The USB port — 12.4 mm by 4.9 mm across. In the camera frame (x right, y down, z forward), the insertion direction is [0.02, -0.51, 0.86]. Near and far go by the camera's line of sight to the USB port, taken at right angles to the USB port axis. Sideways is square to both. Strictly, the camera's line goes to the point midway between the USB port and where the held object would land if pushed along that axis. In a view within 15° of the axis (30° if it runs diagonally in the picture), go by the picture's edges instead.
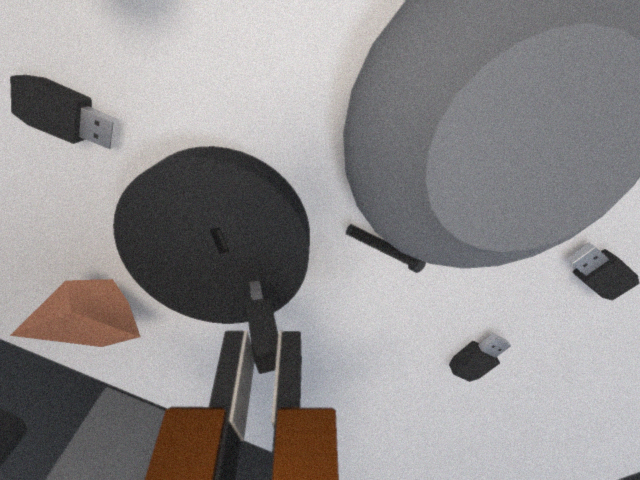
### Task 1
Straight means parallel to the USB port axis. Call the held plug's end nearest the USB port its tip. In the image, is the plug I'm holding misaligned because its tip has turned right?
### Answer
No

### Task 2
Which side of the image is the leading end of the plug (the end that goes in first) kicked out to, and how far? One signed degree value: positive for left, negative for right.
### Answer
20°

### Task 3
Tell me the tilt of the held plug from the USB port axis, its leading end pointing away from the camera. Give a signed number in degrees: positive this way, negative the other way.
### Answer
-4

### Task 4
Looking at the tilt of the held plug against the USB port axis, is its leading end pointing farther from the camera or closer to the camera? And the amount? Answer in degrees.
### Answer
4 deg closer

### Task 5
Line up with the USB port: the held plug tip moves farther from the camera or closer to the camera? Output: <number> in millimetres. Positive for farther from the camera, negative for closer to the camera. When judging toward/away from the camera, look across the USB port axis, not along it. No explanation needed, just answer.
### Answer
-12

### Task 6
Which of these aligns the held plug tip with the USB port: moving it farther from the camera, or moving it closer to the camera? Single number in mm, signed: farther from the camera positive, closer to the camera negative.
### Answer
-12

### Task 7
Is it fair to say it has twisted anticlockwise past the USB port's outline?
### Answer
No

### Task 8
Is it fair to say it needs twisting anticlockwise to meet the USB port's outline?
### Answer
Yes

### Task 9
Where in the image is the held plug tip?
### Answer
(255, 289)

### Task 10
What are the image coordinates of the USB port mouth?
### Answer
(219, 240)

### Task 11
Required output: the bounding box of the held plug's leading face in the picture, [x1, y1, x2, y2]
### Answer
[249, 279, 261, 299]

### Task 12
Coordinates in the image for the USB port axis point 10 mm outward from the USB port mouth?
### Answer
(212, 253)

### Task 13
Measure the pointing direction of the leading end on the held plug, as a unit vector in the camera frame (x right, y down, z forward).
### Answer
[-0.27, -0.65, 0.71]

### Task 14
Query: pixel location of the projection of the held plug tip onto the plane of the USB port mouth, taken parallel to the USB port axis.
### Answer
(258, 278)
